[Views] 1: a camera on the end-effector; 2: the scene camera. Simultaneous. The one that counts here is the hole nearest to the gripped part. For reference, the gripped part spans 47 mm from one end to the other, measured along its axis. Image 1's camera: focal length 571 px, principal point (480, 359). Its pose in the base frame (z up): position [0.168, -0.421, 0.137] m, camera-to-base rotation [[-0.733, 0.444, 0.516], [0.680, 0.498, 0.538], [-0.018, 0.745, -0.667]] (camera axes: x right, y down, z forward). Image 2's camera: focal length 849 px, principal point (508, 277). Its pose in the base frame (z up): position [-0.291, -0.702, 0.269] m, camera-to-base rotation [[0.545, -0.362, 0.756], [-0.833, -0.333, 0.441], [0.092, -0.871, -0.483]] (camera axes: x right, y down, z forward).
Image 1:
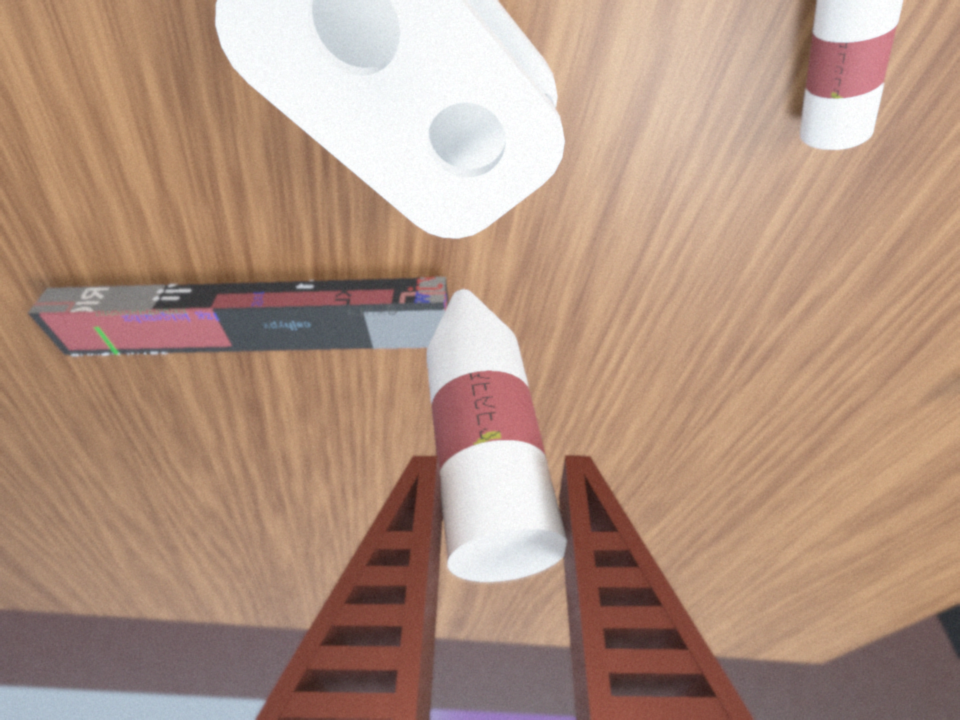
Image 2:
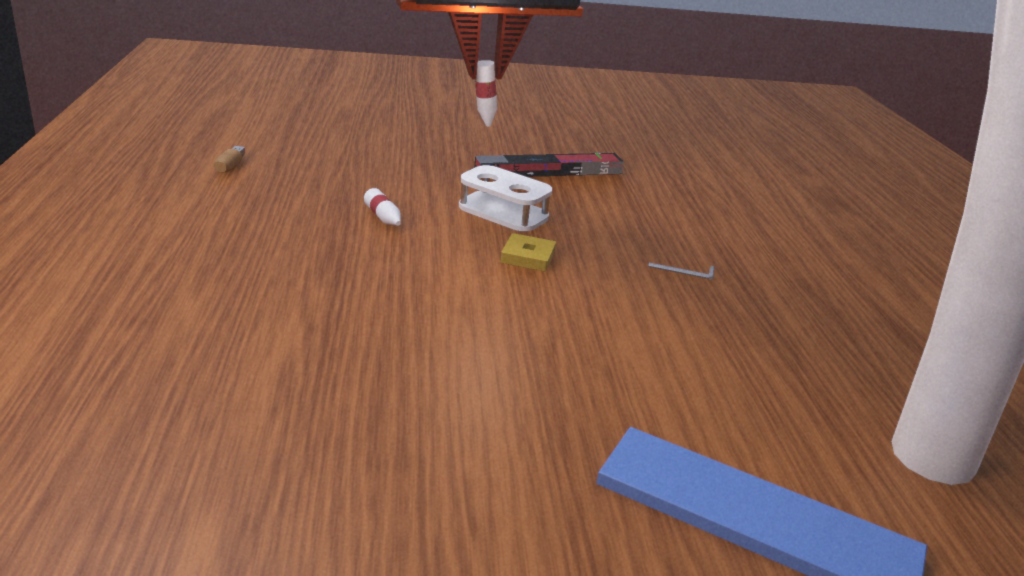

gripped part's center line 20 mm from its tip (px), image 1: (478, 385)
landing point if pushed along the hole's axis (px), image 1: (469, 180)
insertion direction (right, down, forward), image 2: [-0.09, 0.87, 0.48]

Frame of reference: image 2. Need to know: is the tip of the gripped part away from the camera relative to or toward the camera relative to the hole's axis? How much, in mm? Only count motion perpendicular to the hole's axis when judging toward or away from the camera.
8.5 mm away

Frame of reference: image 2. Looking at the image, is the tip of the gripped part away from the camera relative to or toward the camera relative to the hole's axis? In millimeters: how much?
8.5 mm away
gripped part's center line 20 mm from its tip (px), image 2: (486, 99)
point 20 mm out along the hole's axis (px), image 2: (489, 152)
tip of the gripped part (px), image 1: (462, 297)

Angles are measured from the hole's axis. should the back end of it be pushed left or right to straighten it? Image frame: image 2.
right

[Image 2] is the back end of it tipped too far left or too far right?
left
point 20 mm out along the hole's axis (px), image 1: (462, 195)
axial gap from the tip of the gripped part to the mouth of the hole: 37.8 mm
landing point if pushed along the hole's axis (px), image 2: (484, 173)
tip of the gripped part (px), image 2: (488, 125)

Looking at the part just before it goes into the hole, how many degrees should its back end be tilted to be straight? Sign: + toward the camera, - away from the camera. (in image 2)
-2°

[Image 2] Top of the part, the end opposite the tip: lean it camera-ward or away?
Away
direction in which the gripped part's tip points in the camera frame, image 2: [0.06, 0.85, 0.52]
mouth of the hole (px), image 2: (487, 177)
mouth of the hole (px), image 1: (466, 142)

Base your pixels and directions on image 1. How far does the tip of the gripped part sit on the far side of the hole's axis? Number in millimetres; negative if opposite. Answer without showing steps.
8.8

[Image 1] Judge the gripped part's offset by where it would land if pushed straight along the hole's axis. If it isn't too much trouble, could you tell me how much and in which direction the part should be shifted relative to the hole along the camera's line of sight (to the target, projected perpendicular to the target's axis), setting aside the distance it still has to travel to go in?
8.8 mm toward the camera
